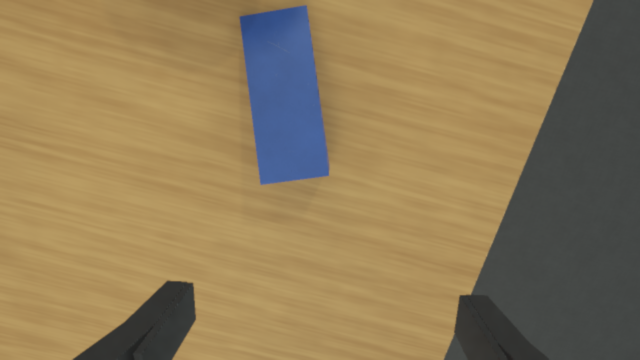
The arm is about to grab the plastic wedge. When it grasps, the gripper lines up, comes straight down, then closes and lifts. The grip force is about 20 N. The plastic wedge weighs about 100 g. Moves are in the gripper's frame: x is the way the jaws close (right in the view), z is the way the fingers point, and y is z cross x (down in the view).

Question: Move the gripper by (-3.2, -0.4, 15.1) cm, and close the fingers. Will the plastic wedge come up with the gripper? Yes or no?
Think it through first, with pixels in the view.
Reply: Open fingertips: (229, 179) and (347, 184)
Their height above the table: 1.4 cm
Way in: clear.
The fingers overlap it by 2.3 cm from their tips.
They meet a corner or a slope.
That's too steep for friction to hold.
Answer: No
